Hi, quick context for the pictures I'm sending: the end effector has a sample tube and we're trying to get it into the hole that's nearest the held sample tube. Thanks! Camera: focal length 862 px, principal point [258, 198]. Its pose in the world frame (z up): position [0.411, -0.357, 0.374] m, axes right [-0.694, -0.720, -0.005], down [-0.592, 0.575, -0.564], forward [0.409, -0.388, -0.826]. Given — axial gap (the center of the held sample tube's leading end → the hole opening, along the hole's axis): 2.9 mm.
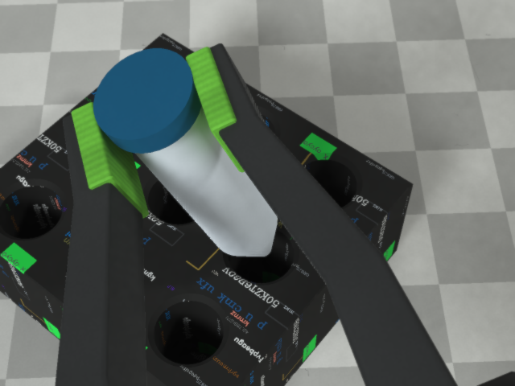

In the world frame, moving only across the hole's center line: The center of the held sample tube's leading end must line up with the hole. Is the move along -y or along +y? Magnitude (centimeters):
0.02 cm +y
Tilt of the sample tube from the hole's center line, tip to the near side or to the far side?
Far side
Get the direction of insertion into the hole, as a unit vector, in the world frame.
[0.00, 0.00, -1.00]
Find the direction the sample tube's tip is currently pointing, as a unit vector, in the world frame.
[-0.14, -0.29, -0.95]
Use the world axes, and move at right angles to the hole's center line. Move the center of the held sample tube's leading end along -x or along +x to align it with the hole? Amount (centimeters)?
0.12 cm +x
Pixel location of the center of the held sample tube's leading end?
[263, 249]
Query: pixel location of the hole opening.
[261, 251]
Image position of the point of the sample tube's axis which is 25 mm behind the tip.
[241, 220]
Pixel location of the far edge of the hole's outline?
[260, 223]
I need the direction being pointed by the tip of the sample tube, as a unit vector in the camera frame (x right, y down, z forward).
[0.31, 0.45, 0.84]
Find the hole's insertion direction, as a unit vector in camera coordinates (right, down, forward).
[0.01, 0.56, 0.83]
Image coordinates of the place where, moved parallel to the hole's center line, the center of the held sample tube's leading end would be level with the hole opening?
[263, 253]
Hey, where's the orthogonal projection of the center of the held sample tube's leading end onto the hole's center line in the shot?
[261, 247]
